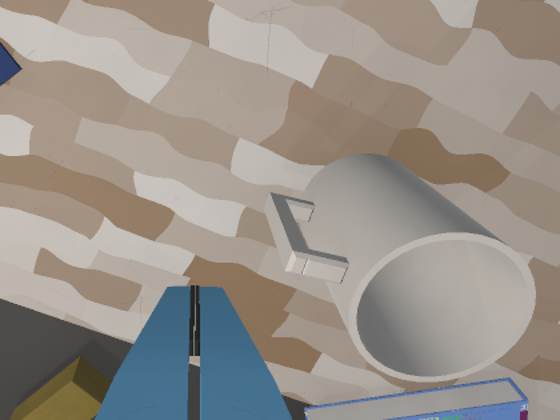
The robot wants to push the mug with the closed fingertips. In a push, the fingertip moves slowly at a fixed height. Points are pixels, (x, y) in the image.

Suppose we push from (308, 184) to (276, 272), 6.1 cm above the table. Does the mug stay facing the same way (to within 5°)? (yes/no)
no
